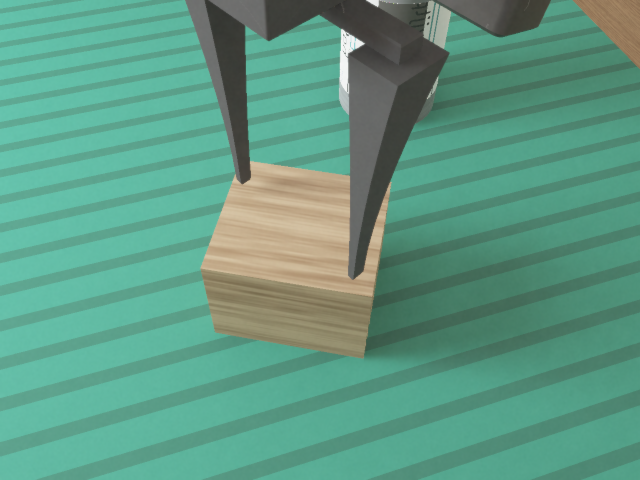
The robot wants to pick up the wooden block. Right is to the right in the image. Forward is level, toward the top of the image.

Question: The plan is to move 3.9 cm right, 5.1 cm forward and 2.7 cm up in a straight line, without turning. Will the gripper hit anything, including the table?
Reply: No
